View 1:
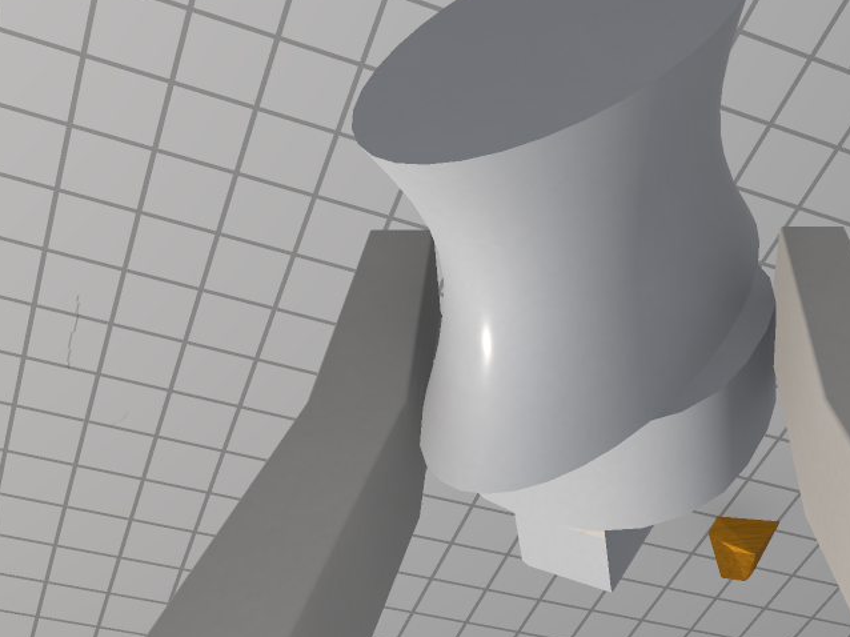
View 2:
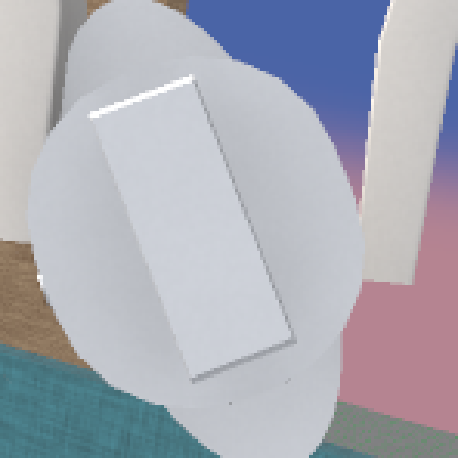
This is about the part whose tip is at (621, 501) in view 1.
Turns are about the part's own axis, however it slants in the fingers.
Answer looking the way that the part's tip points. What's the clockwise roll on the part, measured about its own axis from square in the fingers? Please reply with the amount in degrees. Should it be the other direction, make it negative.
27
